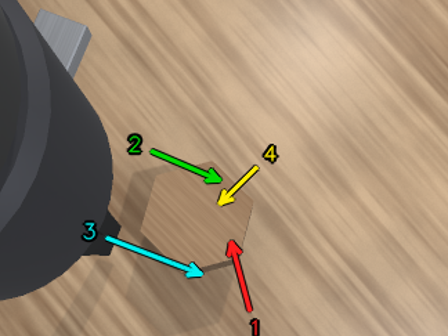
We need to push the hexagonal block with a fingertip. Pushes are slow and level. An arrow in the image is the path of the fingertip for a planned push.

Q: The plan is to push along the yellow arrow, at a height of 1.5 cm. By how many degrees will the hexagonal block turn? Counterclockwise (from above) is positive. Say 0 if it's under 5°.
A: 0
